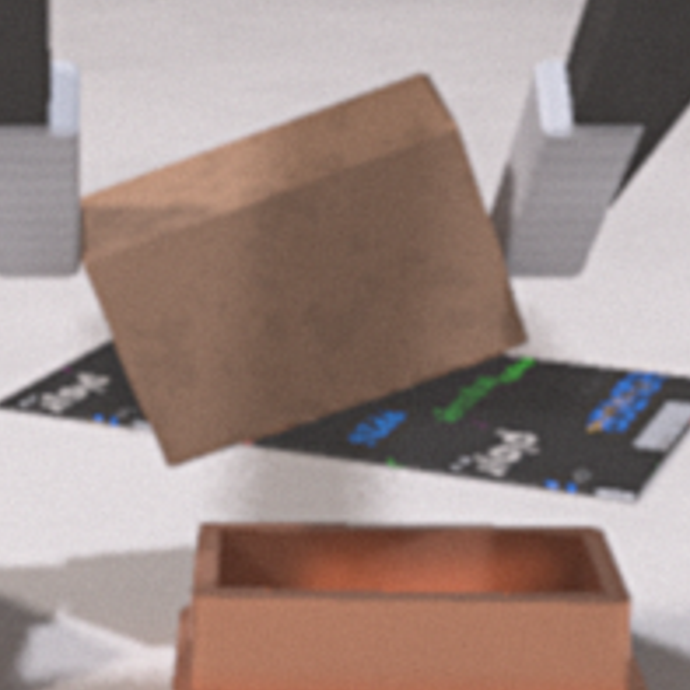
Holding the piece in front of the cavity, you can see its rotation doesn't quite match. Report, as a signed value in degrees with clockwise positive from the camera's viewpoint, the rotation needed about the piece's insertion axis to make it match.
+5 degrees
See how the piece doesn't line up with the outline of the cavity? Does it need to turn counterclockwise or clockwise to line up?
clockwise
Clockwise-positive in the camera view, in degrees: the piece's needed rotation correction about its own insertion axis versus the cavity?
5°
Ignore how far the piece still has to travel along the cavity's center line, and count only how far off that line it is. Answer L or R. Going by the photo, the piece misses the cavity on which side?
L
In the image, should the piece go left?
No
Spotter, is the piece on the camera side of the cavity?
No
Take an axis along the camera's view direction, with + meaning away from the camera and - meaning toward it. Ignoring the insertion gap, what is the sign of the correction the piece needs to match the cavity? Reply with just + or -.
-
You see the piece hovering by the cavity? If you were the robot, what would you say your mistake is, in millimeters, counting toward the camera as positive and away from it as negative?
-1.5 mm
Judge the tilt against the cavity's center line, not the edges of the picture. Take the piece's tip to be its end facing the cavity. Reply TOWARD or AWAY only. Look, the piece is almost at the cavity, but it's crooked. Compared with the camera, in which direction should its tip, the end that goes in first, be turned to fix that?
TOWARD
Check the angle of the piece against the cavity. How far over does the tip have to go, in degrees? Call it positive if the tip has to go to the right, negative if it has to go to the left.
-18°
